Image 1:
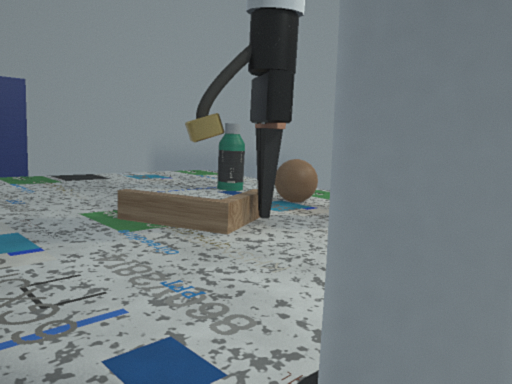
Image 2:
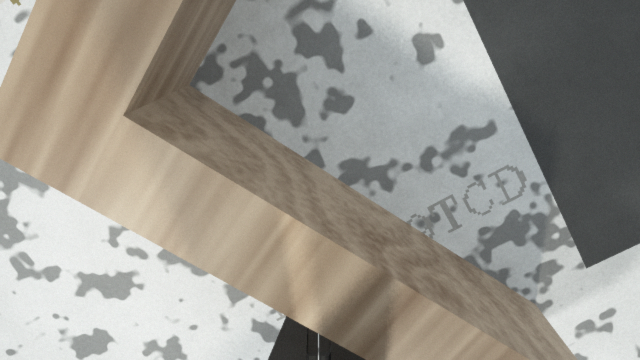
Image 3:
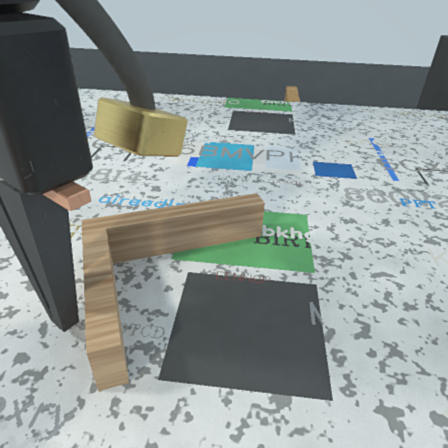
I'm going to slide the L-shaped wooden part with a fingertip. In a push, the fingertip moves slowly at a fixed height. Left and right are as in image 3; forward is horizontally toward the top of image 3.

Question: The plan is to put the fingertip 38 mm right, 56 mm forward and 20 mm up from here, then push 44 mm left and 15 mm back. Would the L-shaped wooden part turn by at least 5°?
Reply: No
